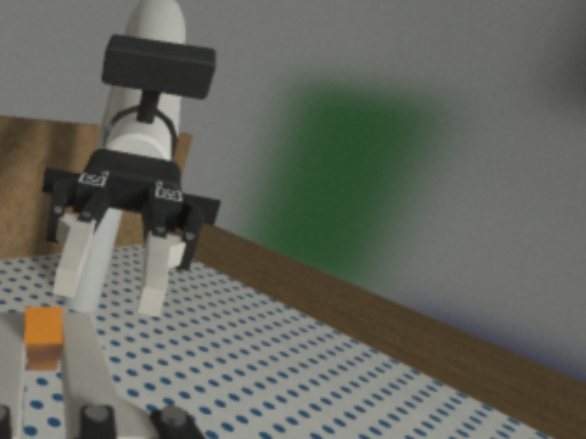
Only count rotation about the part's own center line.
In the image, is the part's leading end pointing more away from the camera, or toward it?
away
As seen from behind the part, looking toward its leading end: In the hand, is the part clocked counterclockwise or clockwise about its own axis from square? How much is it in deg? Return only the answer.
0°
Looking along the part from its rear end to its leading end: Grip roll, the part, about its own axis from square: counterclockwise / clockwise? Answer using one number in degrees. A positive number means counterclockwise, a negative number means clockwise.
0
